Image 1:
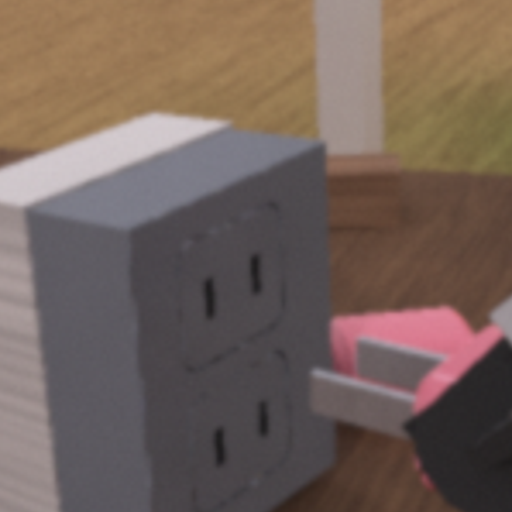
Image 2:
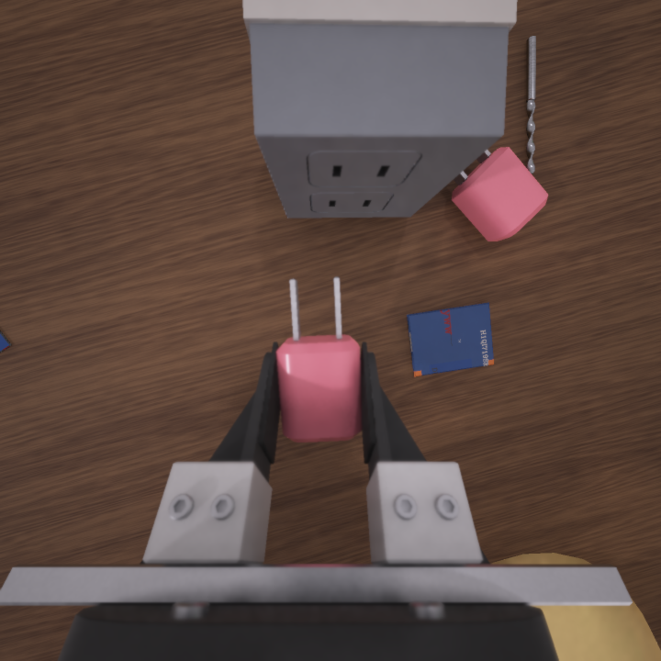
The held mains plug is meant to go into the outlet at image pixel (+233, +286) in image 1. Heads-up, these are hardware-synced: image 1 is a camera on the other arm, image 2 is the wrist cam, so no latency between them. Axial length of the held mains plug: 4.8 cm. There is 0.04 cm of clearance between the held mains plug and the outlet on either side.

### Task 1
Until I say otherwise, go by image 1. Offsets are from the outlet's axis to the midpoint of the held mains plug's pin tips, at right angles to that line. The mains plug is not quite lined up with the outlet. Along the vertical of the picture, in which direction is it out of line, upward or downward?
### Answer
Downward

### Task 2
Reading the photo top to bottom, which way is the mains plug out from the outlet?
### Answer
Toward the bottom

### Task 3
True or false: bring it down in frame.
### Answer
False

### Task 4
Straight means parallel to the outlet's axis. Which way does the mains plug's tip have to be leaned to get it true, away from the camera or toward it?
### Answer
Away

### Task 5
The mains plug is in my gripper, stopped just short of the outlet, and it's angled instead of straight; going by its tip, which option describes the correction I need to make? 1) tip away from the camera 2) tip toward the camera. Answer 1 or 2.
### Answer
1

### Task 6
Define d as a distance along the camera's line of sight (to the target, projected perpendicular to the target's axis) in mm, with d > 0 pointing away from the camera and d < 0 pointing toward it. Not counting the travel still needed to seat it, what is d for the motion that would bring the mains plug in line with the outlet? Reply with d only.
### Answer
10
